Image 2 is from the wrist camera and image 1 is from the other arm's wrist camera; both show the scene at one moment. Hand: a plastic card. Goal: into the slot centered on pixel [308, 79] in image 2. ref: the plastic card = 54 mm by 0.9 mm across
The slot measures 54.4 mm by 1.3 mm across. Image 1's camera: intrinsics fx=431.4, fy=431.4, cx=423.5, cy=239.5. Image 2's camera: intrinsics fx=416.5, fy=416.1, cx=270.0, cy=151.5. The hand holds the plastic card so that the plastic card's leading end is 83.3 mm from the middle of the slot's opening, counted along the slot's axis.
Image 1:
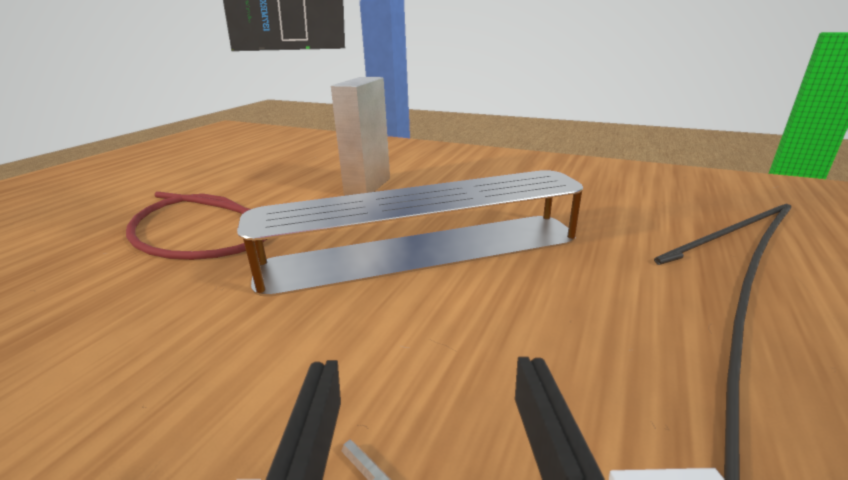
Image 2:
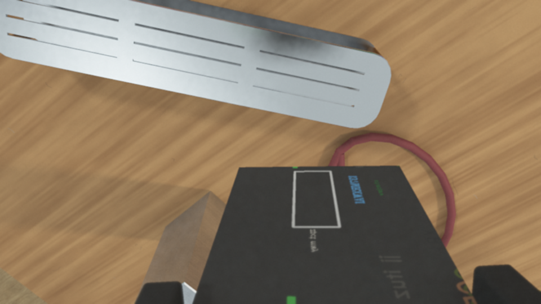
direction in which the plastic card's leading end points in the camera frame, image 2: [0.07, -0.36, 0.93]
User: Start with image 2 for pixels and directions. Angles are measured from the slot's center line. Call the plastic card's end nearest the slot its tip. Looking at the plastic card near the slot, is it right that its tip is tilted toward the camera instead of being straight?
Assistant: No
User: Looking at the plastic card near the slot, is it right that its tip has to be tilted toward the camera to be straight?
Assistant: Yes
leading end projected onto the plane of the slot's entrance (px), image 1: (316, 209)
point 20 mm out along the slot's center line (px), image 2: (310, 92)
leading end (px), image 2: (318, 167)
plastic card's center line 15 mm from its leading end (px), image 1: (288, 14)
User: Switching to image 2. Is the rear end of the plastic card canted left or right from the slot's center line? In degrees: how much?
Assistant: left, 1 degree
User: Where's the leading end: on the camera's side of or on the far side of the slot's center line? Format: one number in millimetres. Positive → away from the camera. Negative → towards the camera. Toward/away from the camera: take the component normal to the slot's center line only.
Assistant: 5
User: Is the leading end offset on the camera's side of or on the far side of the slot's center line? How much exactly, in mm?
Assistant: far side, 5 mm
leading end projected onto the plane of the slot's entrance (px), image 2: (305, 89)
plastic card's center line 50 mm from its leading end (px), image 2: (326, 254)
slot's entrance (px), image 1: (317, 213)
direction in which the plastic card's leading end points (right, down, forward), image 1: [-0.06, 0.85, 0.52]
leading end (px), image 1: (291, 49)
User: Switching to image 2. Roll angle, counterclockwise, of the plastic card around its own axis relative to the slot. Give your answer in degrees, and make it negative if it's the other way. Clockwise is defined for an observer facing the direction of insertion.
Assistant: 14
